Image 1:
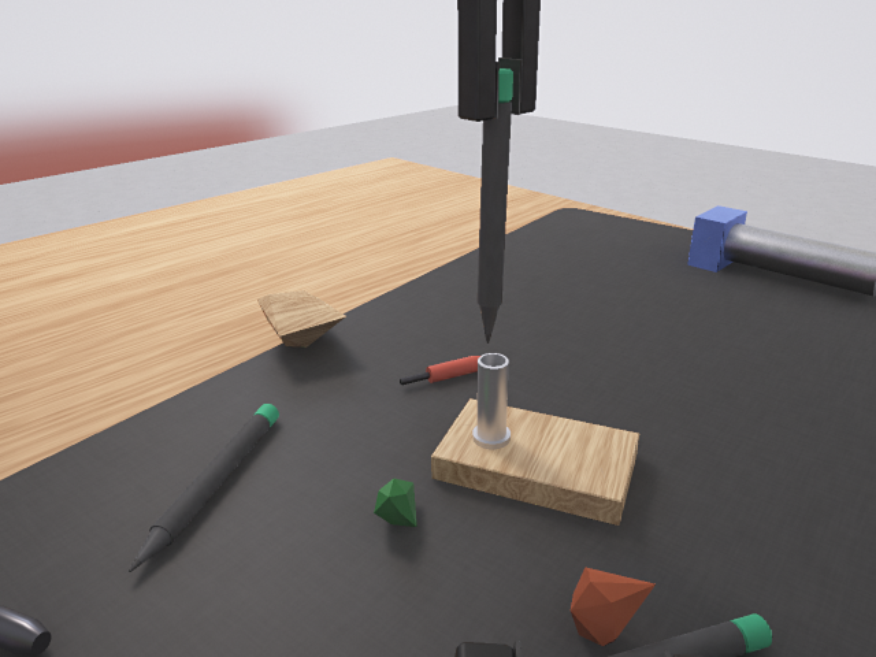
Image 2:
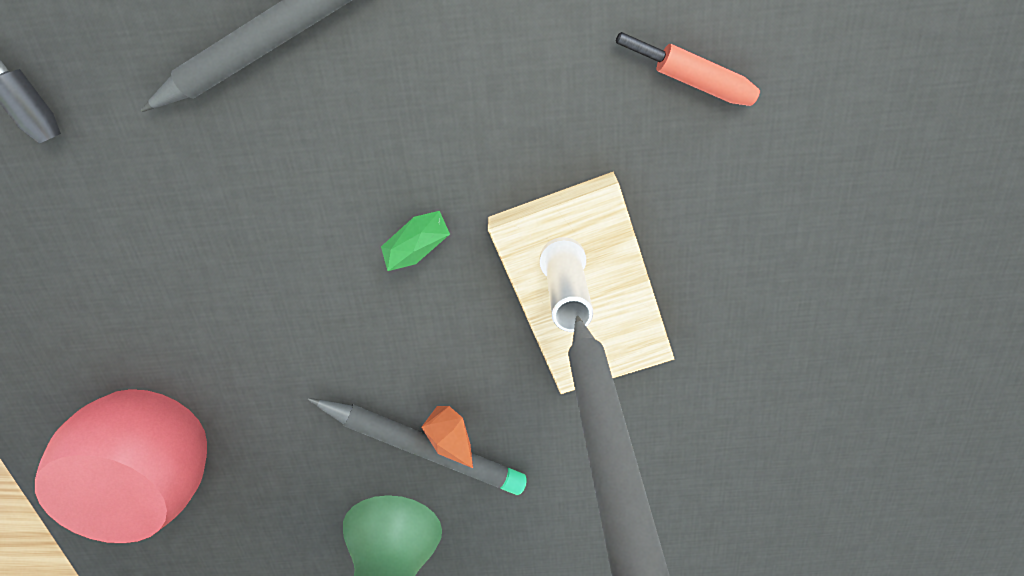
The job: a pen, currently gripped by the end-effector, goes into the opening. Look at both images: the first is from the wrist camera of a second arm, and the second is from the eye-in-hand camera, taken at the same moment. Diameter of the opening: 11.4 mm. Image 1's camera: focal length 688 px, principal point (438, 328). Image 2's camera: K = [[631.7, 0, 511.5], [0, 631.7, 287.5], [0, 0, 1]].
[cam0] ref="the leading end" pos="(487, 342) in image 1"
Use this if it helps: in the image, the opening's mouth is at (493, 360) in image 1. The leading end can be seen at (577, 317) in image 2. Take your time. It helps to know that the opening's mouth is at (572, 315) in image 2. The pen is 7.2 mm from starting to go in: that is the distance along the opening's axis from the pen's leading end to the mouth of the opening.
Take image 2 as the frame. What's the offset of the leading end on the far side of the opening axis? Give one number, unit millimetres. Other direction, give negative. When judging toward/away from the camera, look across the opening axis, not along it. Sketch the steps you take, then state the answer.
Image 2: leading end at (577, 317), opening at (572, 315)
Image 1: leading end at (487, 342), opening at (493, 360)
Let g be the gap along the axis, d the offset away from image 2's camera, and s the offset to the right in image 2
s ≈ 1.5 mm
In image 2 it looks 0.8 mm out along the axis: 0.54 g + 0.84 d - 0.01 s = 0.8
In image 1 it looks 7.7 mm out along the axis: 0.87 g - 0.22 d + 0.44 s = 7.7
Solving: g = 7.2 mm, d = -3.6 mm
Answer: -3.6

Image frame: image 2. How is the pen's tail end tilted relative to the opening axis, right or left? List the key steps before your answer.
Leading end at (577, 317)
50 mm back along its center line: (603, 422)
If it were straight, that would be at (597, 422)
The difference has a component of 5.3 px right
At about 3.97 px/mm, that's 5.3 / 3.97 = 1.3 mm
Its tail end leans asin(1.3 / 50) = 1° that way, so its leading end points left
Answer: right

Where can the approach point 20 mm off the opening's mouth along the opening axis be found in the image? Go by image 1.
(494, 320)

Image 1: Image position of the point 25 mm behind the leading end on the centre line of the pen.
(490, 291)

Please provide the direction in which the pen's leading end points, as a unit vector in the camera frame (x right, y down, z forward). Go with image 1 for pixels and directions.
[0.00, 0.90, 0.43]

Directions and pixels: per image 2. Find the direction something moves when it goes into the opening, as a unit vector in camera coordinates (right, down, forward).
[-0.01, -0.49, 0.87]

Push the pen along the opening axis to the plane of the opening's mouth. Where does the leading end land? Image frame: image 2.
(575, 305)

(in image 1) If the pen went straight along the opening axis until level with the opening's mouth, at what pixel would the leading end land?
(487, 356)

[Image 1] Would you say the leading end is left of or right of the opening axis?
left

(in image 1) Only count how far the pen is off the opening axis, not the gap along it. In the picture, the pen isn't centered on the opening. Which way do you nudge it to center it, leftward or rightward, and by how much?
Rightward, 2.5 mm
